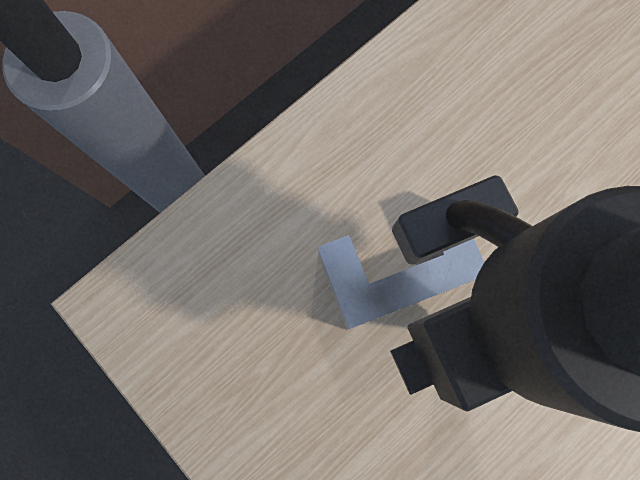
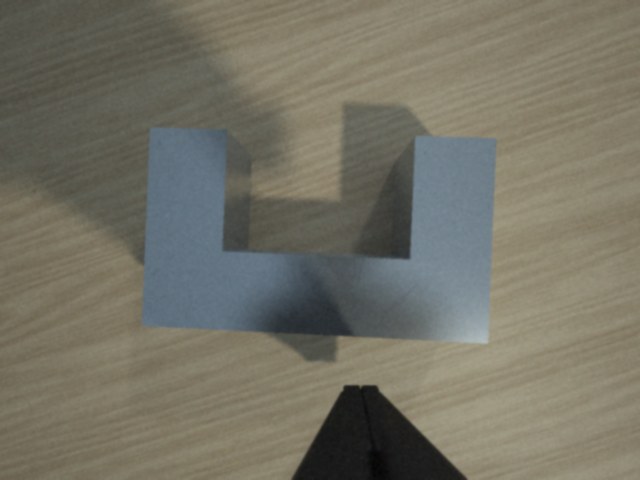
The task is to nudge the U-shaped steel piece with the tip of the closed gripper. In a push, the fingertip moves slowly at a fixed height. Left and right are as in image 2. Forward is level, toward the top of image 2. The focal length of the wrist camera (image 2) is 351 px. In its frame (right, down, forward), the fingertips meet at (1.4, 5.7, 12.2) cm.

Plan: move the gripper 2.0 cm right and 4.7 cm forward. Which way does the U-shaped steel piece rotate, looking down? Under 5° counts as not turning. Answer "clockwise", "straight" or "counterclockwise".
counterclockwise

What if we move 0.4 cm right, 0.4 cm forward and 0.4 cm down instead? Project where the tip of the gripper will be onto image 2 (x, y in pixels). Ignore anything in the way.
(371, 387)
